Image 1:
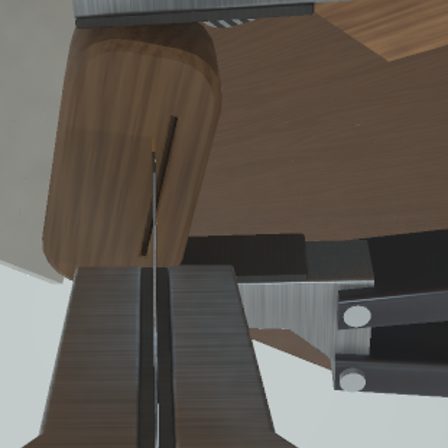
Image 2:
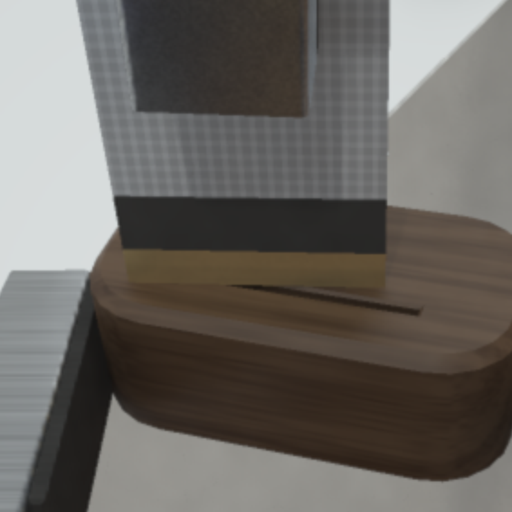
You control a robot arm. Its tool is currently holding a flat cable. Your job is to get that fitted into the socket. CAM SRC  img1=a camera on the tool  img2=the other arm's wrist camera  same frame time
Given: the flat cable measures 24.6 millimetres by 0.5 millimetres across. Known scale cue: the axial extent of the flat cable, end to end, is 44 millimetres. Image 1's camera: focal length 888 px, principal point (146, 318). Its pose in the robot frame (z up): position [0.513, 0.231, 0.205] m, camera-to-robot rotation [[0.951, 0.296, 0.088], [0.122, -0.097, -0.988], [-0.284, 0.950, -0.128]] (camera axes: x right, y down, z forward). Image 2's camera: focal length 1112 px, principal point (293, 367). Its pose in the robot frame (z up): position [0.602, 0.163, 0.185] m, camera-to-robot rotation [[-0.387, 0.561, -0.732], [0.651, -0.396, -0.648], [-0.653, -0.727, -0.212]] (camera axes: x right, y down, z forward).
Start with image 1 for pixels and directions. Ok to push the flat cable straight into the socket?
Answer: No. Roll the flat cable 12° clockwise, as seen from its tail end. Shift the flat cable 1 mm to the right and 3 mm nearer to the camera. Then guide it straight in.
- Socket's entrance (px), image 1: (158, 191)
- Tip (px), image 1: (154, 209)
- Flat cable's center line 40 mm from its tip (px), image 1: (155, 385)
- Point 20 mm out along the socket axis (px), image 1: (159, 266)
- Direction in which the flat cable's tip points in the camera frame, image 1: [0.00, -0.63, 0.78]
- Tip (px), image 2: (255, 283)
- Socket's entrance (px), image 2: (288, 289)
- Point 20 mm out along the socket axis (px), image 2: (278, 103)
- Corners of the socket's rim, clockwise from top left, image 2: (168, 267), (419, 307), (416, 314), (164, 273)
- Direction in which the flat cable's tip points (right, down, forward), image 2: [0.04, 0.72, 0.69]
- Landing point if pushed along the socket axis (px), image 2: (256, 285)
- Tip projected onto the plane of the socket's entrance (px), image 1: (154, 209)
